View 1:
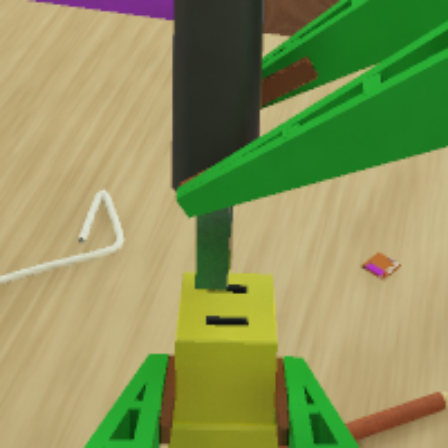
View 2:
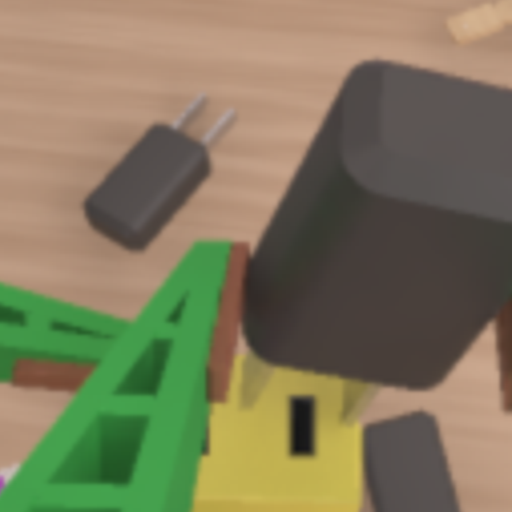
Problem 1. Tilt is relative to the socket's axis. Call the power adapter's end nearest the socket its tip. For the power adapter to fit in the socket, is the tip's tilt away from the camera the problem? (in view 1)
No
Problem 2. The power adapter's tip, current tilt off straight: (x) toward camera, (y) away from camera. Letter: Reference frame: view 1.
x
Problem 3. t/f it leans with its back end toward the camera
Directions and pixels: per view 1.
false
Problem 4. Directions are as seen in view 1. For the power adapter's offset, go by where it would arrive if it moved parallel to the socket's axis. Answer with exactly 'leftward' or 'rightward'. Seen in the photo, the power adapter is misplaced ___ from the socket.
leftward
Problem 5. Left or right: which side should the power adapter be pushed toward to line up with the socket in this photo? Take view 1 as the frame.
right
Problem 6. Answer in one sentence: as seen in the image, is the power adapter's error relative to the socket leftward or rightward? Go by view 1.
Its error is leftward.
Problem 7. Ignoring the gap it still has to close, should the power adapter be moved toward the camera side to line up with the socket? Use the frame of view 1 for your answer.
Yes
